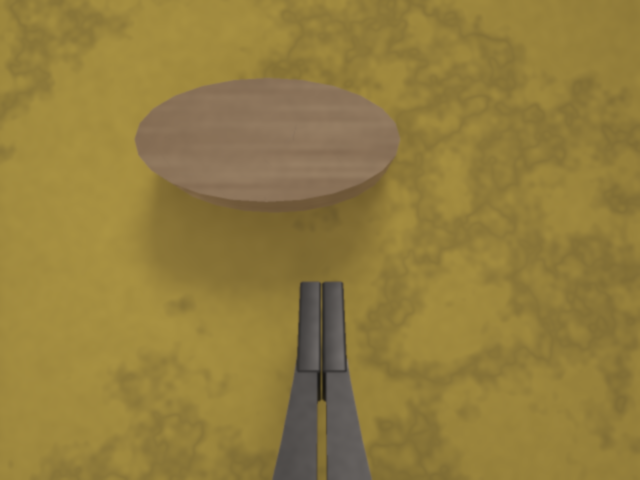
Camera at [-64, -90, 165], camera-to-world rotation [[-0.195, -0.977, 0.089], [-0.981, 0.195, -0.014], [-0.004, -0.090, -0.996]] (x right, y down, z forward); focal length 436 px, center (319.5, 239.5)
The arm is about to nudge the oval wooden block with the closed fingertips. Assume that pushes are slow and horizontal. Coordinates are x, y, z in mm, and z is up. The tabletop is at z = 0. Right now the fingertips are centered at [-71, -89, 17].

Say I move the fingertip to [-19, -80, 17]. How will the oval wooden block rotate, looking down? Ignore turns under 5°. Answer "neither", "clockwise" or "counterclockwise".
neither

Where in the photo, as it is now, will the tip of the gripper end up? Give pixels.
[268, 155]

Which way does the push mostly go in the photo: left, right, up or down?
up

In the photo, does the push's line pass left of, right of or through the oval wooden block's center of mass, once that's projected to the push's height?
Through it

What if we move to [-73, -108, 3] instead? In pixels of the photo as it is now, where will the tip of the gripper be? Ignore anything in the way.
[374, 293]

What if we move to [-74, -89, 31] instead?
[323, 311]
